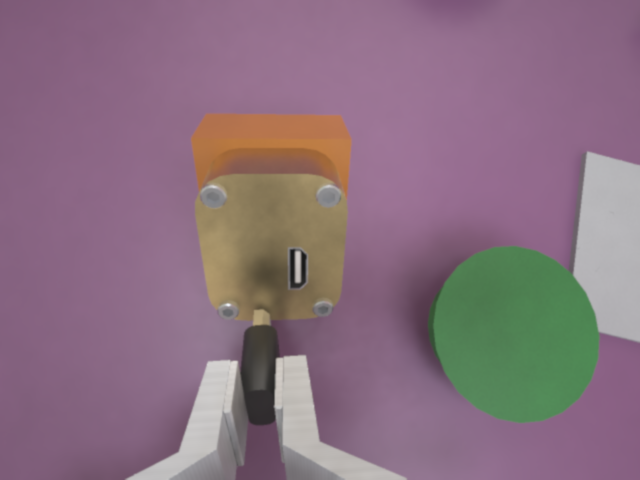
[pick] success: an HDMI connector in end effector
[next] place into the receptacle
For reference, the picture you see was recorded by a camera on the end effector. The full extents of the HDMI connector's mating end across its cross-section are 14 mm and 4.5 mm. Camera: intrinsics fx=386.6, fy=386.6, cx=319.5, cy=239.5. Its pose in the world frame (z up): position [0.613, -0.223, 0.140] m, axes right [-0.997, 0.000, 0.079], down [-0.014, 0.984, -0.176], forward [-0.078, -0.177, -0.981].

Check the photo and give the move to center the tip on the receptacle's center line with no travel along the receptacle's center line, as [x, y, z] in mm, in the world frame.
[-10.3, -15.6, 14.3]
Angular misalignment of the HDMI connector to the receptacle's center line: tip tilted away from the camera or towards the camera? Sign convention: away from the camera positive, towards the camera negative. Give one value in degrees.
0.0
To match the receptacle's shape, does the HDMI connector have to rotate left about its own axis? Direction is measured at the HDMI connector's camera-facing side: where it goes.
no
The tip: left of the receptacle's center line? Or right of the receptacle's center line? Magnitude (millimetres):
left, 10 mm
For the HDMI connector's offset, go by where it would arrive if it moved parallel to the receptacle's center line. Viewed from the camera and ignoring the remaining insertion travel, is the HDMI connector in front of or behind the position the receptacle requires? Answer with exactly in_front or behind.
behind
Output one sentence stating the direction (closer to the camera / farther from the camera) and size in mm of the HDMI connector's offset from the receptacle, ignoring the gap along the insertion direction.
The HDMI connector is 21 mm farther from the camera.
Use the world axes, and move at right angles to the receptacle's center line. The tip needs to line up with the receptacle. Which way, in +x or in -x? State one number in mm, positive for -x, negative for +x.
10
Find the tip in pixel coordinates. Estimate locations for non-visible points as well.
[263, 325]
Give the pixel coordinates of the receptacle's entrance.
[298, 269]
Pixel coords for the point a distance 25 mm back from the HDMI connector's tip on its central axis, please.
[261, 395]
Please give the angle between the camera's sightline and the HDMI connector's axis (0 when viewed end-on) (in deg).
45.4 degrees
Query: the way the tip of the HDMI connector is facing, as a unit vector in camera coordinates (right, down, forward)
[-0.09, -0.54, 0.83]
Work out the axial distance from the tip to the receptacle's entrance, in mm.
1 mm
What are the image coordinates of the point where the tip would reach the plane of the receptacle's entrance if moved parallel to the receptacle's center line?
[263, 322]
